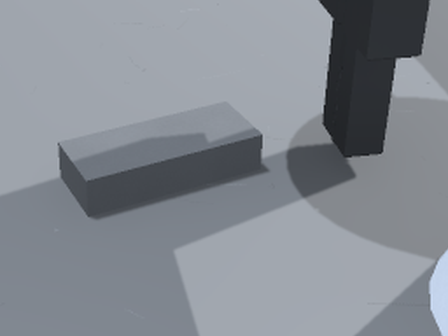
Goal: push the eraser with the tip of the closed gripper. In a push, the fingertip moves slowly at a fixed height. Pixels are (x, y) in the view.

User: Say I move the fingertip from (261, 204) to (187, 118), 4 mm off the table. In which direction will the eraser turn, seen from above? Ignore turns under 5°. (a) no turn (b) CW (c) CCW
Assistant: c
